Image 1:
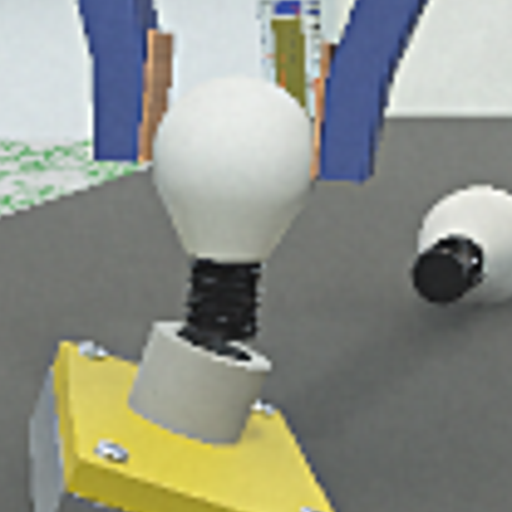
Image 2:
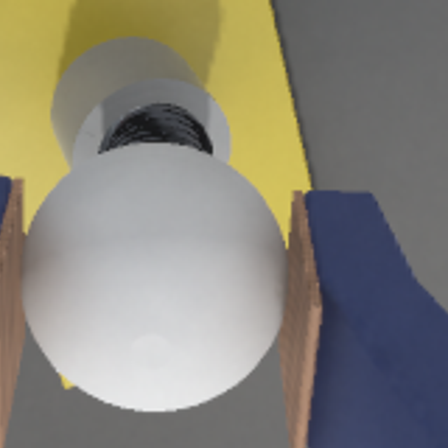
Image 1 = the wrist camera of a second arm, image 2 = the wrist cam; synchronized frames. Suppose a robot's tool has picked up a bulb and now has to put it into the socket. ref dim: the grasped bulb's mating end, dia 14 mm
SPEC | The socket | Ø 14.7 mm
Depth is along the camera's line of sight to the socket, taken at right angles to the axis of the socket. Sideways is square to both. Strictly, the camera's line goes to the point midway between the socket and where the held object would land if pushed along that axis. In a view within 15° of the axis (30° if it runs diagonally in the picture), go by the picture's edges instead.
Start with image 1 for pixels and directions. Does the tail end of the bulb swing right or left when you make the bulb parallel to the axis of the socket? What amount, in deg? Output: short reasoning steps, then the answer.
Leading end at (219, 334)
30 mm back along its center line: (234, 165)
If it were straight, that would be at (281, 176)
The difference has a component of 47.9 px left
At about 5.78 px/mm, that's 47.9 / 5.78 = 8.3 mm
Its tail end leans asin(8.3 / 30) = 16° that way, so its leading end points right
So: 16 degrees right
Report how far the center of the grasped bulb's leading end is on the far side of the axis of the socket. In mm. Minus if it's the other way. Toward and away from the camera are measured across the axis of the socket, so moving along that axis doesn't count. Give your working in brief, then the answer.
Image 1: leading end at (219, 334), socket at (212, 344)
Image 2: leading end at (160, 151), socket at (152, 154)
Let g be the gap along the axis, d the offset away from image 1's camera, and s the offset to the right in image 1
s ≈ 0.5 mm
In image 1 it looks 2.1 mm out along the axis: 0.98 g + 0.19 d = 2.1
In image 2 it looks 0.1 mm out along the axis: 0.5 g - 0.79 d + 0.35 s = 0.1
Solving: g = 1.9 mm, d = 1.3 mm
So: +1.3
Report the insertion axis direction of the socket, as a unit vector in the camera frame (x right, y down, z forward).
[-0.33, 0.91, 0.23]
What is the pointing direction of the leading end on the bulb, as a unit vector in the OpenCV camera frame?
[-0.07, 0.98, 0.17]
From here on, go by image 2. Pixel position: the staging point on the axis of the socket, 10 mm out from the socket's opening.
(173, 189)
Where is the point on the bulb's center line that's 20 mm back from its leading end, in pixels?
(156, 226)
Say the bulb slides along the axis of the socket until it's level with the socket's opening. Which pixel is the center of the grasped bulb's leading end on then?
(156, 145)
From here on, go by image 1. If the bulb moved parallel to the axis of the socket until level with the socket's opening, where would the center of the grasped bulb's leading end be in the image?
(216, 344)
